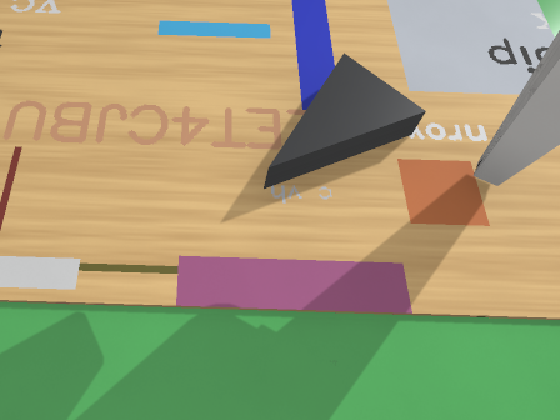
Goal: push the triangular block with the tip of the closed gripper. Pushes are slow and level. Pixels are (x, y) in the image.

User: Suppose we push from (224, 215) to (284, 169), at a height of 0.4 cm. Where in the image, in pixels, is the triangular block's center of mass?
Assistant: (343, 119)

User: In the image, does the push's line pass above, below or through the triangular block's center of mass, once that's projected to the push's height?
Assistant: Through it

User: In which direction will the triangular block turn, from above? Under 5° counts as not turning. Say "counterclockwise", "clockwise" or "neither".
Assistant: neither
